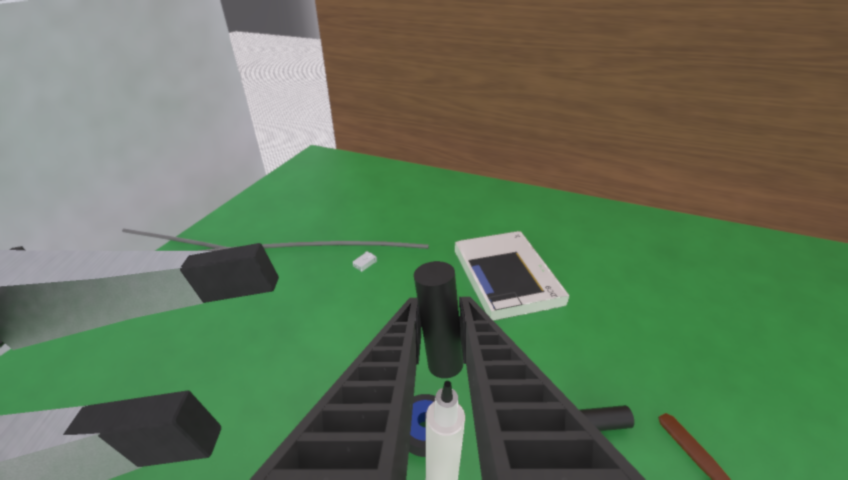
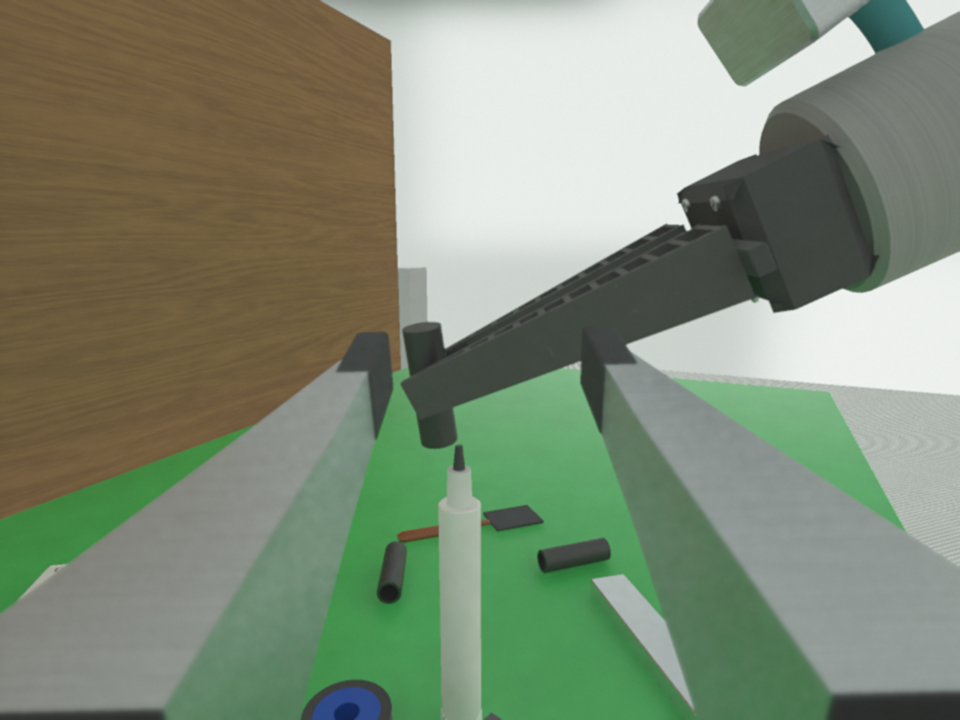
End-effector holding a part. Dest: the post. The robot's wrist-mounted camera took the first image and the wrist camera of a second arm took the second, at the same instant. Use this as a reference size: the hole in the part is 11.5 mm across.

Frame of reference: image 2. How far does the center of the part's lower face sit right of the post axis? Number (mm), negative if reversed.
-8
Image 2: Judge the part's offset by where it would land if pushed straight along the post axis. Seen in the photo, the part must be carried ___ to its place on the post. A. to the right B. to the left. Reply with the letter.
A
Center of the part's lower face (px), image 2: (439, 440)
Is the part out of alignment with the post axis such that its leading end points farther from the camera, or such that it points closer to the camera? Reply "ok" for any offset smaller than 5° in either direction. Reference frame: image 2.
Farther
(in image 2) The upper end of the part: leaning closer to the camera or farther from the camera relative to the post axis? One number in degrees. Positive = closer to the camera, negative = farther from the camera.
6
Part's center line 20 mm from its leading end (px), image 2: (432, 395)
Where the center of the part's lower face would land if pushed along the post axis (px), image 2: (439, 446)
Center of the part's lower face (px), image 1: (445, 364)
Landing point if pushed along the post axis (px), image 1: (445, 367)
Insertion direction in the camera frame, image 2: [0.00, 0.98, 0.20]
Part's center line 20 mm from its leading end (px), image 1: (441, 330)
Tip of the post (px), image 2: (458, 445)
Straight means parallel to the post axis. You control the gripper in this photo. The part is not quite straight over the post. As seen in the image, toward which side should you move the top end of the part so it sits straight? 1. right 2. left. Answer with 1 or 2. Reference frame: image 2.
1
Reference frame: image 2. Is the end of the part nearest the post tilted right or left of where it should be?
right
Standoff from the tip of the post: 2 mm
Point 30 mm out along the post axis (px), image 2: (458, 374)
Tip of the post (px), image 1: (447, 383)
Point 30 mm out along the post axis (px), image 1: (450, 337)
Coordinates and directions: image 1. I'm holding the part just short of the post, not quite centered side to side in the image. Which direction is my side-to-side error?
Leftward.
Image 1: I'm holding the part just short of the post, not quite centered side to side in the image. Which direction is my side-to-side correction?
Rightward.
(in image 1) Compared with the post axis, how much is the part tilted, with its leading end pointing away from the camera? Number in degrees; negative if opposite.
-6
